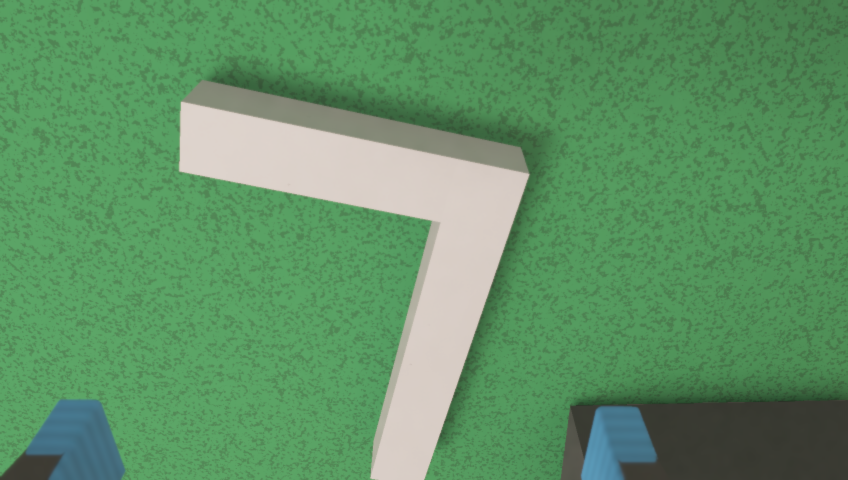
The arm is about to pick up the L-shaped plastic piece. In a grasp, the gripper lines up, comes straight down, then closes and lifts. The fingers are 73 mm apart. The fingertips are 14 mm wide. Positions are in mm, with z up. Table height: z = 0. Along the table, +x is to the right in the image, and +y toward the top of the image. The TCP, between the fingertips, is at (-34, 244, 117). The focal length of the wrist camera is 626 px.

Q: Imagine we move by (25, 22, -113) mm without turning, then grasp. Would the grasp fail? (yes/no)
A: yes

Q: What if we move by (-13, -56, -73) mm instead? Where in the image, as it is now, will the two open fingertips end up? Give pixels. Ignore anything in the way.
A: (222, 371) and (464, 375)

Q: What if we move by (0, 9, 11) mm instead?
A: (63, 452) and (614, 459)

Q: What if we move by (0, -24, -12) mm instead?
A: (175, 469) and (556, 474)

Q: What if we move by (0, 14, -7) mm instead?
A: (110, 336) and (590, 342)

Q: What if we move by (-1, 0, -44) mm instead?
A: (196, 273) and (537, 278)
